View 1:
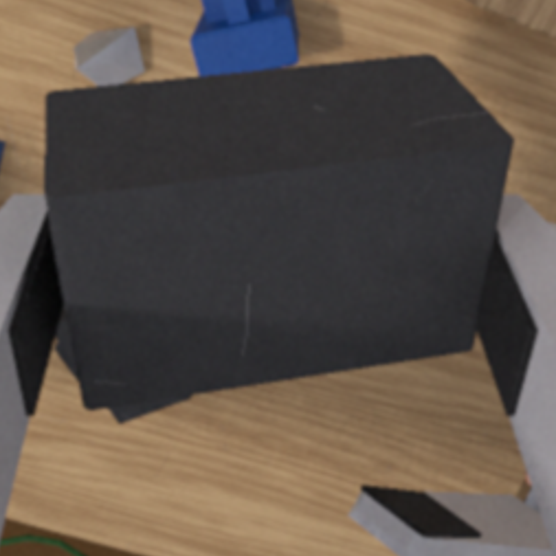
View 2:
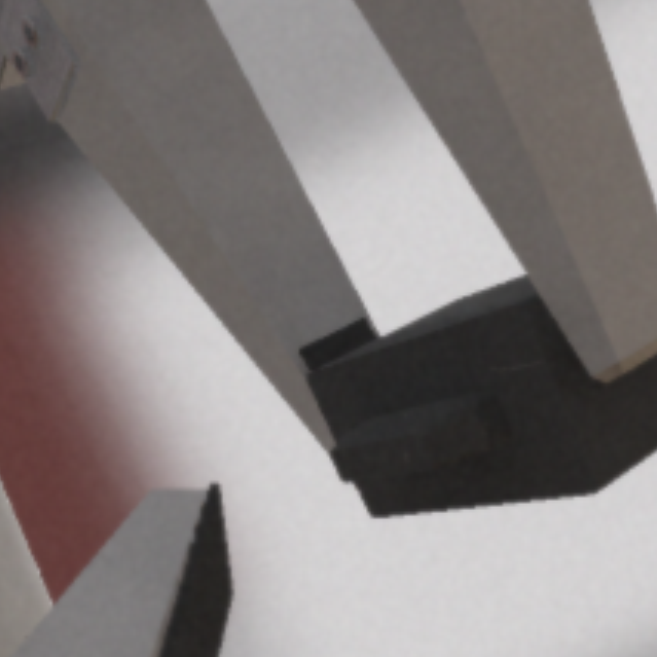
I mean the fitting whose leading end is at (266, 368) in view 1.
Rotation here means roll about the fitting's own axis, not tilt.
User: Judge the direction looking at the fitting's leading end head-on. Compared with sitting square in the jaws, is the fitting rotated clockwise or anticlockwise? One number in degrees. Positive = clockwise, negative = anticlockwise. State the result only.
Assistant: 11

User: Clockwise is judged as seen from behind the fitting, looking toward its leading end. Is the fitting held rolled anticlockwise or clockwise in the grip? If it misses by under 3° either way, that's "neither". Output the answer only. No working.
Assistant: Anticlockwise

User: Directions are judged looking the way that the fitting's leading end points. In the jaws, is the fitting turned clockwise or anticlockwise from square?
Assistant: Anticlockwise
